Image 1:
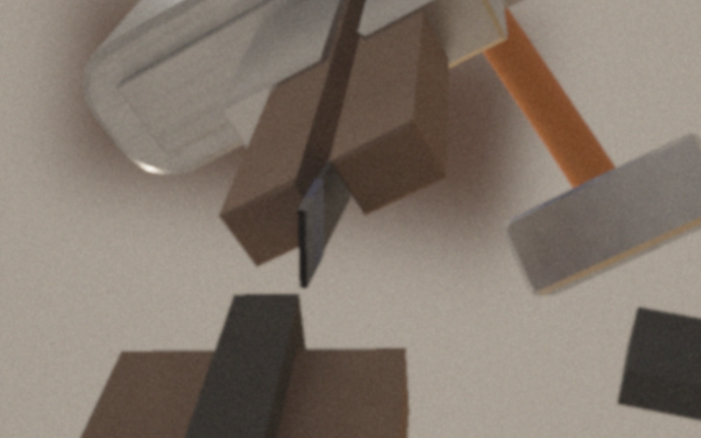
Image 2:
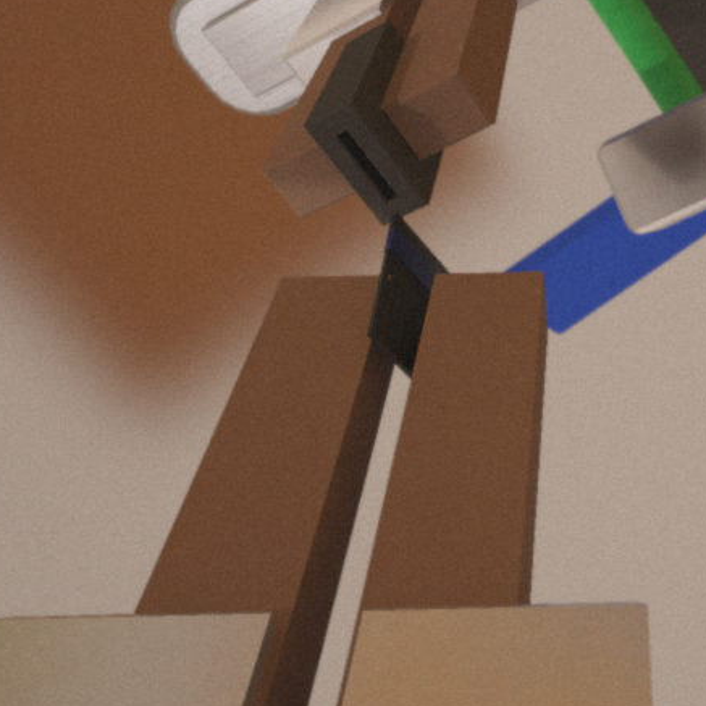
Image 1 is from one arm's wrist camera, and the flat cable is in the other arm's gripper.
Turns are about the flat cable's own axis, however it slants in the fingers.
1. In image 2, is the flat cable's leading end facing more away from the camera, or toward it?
Away
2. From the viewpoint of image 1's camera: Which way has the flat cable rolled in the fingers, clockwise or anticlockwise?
Clockwise
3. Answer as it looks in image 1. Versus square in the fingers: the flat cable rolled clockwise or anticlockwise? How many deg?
31° clockwise
